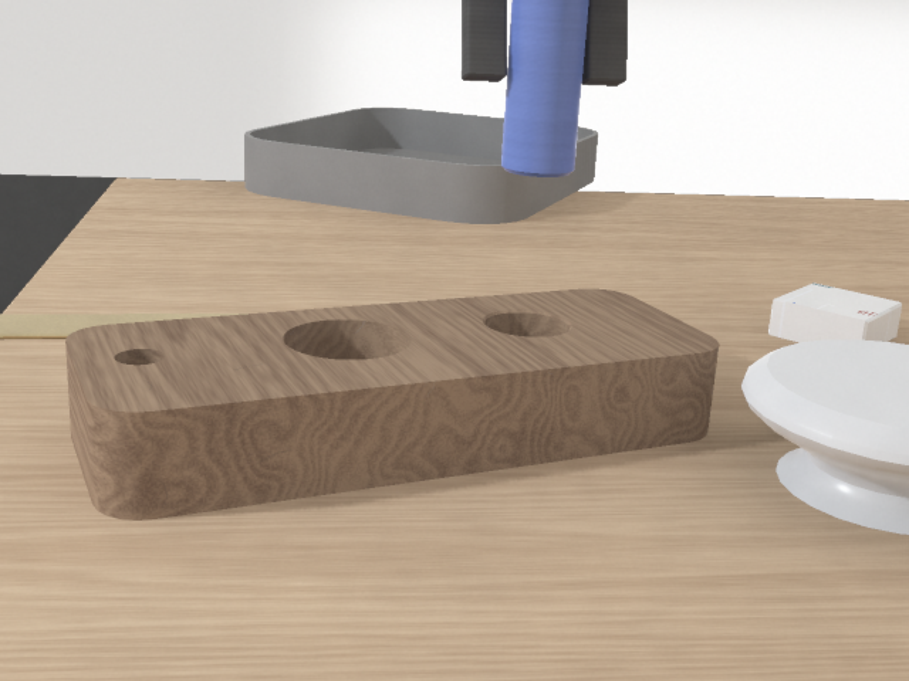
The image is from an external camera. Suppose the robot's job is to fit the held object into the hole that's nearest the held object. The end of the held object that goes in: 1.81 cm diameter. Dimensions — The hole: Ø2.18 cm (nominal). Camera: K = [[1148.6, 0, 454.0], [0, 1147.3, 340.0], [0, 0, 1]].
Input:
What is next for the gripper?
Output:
It's lined up and straight, so slide it straight in.

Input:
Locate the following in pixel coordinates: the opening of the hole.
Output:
[527, 323]

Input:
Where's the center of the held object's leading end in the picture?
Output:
[537, 171]

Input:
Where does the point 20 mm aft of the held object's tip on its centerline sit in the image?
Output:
[543, 88]

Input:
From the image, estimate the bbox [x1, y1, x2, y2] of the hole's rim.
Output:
[484, 310, 569, 336]

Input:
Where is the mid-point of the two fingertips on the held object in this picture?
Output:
[544, 81]

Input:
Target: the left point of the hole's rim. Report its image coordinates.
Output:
[484, 319]

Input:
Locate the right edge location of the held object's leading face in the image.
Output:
[569, 173]

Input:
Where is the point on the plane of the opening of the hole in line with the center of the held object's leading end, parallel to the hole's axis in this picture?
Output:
[526, 321]
